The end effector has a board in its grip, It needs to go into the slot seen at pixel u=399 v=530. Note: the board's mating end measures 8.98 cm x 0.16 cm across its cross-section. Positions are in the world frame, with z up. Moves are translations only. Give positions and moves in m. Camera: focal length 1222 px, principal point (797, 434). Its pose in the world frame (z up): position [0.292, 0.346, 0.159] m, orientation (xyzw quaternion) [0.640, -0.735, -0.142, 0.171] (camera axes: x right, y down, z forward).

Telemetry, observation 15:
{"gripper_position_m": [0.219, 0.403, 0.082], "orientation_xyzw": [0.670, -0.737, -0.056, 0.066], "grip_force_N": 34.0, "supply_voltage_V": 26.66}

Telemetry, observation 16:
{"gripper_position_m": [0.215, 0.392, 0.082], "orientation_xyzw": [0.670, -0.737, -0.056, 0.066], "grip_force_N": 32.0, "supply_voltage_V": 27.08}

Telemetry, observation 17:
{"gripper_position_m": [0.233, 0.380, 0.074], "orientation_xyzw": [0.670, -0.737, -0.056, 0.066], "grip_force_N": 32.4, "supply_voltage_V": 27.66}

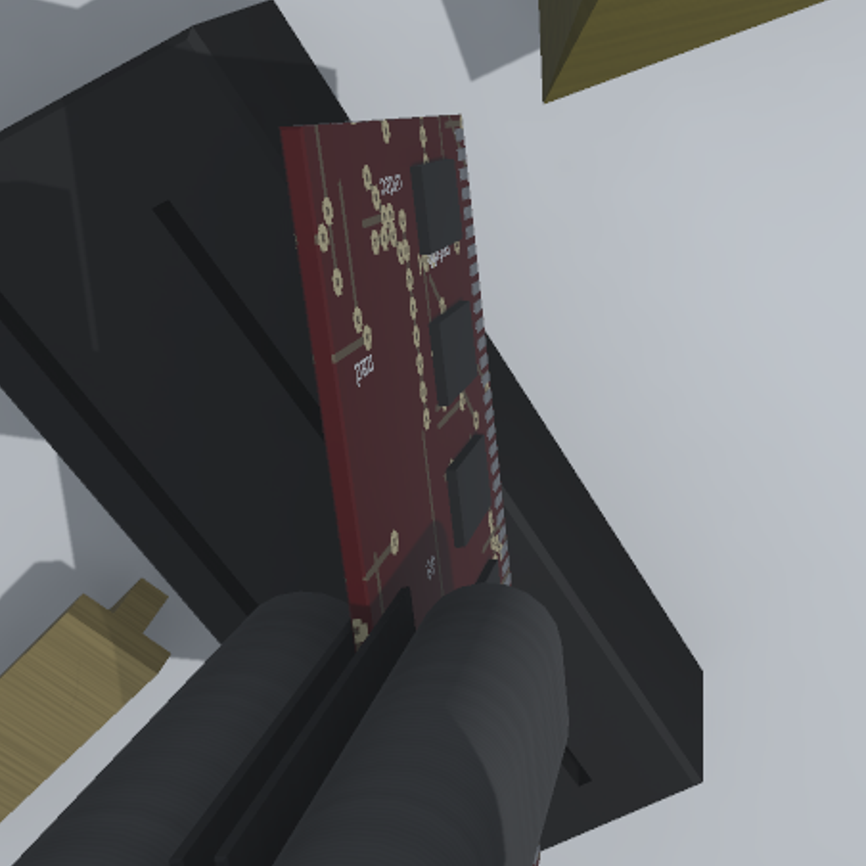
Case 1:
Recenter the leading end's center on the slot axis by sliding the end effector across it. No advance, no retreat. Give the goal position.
[0.229, 0.394, 0.074]
